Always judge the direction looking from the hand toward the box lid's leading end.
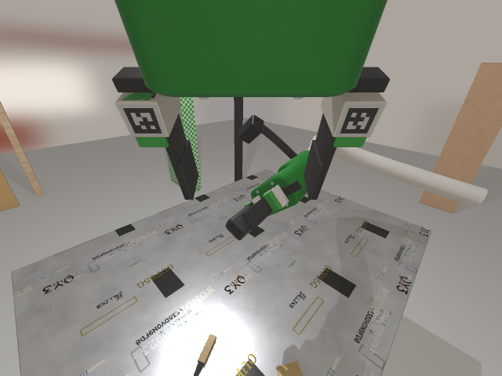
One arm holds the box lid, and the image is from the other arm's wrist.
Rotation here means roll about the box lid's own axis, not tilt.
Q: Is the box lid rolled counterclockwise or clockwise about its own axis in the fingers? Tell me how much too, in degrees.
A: clockwise, 19.4 deg
